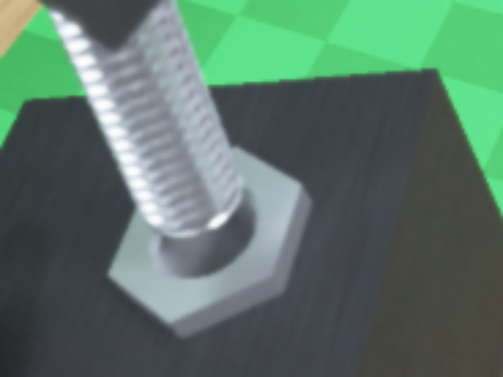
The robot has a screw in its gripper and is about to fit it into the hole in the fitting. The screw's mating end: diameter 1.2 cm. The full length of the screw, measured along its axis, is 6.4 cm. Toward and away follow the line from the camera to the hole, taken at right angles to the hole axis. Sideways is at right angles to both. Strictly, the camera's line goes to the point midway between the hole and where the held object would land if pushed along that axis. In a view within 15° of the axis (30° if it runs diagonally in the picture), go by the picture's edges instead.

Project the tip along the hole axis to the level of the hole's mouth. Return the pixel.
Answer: [225, 245]
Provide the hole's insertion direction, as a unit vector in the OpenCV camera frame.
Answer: [0.37, 0.64, 0.67]
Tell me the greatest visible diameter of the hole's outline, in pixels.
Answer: 108
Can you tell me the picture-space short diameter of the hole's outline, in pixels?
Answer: 73
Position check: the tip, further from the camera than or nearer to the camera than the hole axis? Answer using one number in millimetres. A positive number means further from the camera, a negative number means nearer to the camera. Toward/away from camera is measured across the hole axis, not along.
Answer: -4.2
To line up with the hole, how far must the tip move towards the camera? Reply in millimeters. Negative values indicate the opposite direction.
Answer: -4.2
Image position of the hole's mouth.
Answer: [204, 230]
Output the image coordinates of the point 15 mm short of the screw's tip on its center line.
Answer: [152, 103]
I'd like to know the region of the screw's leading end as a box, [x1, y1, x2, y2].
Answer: [144, 164, 242, 239]
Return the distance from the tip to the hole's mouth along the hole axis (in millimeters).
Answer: 8.6
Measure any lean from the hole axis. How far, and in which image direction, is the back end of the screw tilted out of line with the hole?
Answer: 10° to the right
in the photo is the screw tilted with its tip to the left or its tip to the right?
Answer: left
